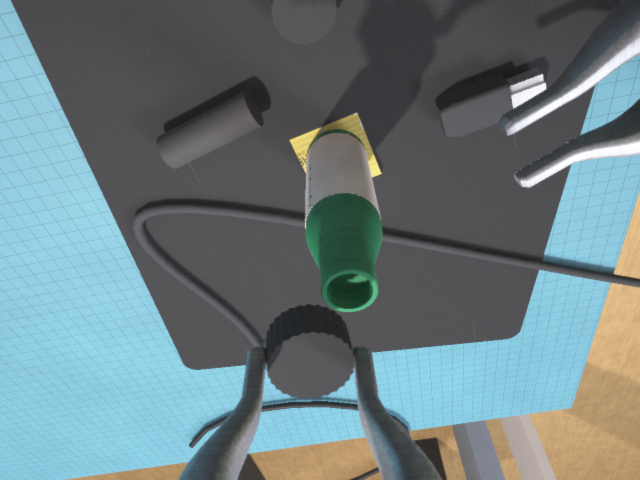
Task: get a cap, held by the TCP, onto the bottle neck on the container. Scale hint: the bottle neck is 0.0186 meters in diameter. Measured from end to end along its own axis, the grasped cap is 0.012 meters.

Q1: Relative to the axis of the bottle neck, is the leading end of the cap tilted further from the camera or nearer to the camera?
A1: further
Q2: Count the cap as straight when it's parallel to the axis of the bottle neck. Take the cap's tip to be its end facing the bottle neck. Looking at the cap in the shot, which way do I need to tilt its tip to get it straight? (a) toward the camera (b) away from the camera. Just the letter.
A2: a
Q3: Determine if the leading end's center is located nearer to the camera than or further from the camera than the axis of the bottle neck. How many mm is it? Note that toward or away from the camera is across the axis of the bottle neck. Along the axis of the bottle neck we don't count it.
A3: further, 3.7 mm
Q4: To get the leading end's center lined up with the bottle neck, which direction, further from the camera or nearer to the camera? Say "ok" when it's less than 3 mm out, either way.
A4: nearer
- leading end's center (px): (307,337)
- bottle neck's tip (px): (349,291)
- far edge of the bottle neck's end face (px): (349,312)
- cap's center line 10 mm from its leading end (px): (310,361)
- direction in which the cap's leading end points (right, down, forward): [-0.10, -0.48, 0.87]
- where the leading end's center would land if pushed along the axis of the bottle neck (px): (307,302)
